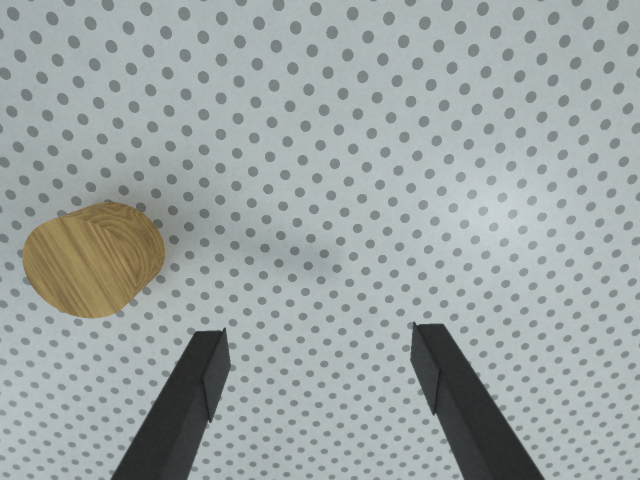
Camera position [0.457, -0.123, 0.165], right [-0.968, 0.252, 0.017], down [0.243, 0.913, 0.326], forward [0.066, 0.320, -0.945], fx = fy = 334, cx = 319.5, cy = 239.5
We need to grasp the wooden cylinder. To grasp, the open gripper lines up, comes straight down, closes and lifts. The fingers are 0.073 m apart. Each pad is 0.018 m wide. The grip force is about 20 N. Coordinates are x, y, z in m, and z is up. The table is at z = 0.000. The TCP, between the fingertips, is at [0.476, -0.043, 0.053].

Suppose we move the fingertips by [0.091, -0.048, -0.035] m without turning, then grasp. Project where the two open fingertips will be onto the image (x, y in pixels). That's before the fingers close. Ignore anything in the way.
[26, 260] and [182, 255]

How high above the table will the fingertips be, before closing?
0.018 m

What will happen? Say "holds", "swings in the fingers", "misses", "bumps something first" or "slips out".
holds
